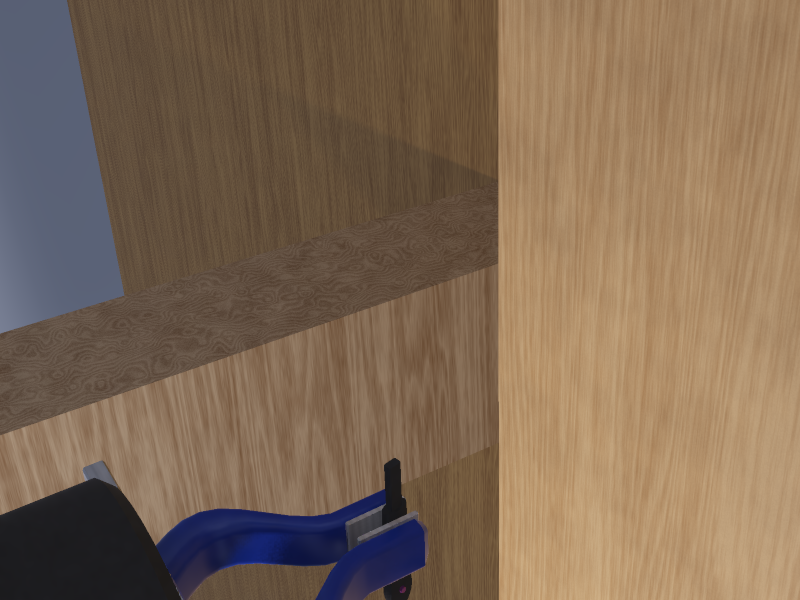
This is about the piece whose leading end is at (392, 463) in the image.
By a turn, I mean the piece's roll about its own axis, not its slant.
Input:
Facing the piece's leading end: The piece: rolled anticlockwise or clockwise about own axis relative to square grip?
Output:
anticlockwise

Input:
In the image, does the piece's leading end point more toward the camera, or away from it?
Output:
toward
